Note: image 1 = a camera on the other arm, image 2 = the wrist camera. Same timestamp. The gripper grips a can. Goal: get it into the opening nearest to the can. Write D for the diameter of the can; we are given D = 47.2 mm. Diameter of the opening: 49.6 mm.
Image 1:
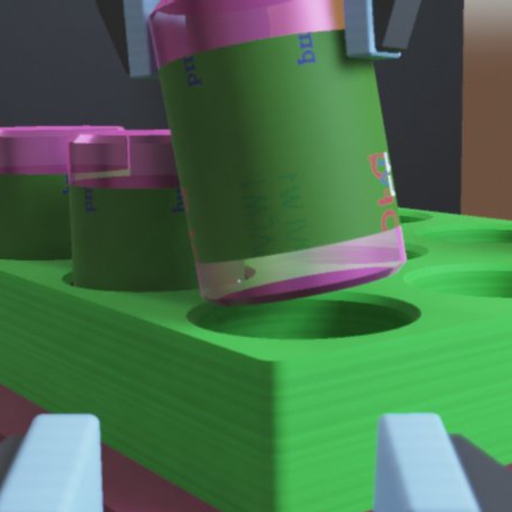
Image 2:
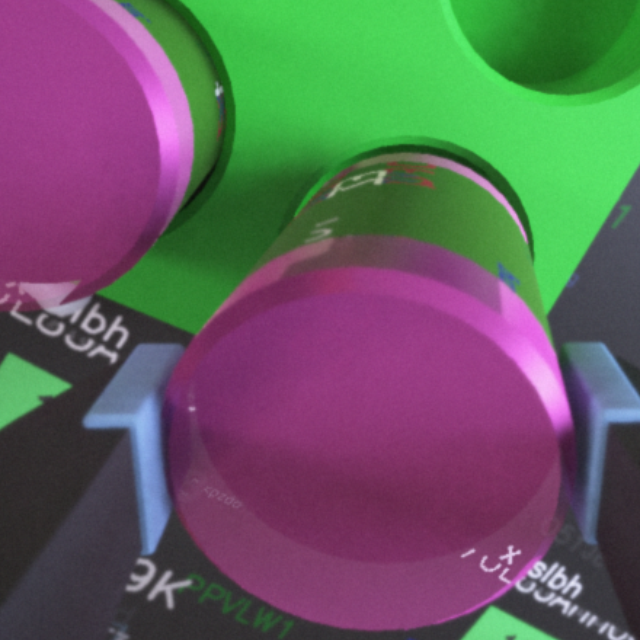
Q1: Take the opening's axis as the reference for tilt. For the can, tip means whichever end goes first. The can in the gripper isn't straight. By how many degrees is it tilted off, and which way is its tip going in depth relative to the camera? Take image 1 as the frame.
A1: 4°, tip toward the camera

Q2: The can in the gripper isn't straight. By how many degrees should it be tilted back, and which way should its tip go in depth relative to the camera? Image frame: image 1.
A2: 4°, tip away from the camera

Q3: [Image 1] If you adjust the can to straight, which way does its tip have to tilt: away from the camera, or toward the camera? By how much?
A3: Away from the camera, 4 degrees

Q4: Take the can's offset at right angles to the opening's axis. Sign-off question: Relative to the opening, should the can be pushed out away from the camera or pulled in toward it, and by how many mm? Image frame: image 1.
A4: In toward the camera, 1 mm

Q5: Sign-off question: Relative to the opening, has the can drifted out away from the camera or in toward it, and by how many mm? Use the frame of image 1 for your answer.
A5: Out away from the camera, 1 mm

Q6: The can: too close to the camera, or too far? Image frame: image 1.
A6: Too far

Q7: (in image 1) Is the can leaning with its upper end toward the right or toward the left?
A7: Its upper end is leaning toward the left.

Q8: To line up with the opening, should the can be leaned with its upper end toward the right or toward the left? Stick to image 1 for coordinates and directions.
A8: Its upper end should be leaned toward the right.
